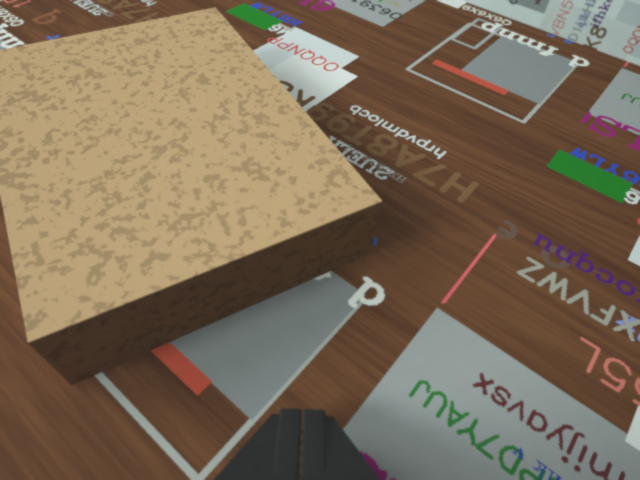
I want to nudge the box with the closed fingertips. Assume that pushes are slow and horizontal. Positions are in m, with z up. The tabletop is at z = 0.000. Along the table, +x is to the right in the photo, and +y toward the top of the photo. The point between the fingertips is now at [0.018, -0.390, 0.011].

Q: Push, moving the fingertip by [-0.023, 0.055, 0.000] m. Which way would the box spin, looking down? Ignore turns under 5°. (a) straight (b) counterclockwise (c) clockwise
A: a

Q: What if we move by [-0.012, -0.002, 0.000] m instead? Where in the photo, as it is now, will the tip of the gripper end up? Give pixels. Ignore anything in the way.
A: [255, 430]

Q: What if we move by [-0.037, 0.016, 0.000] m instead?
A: [169, 363]
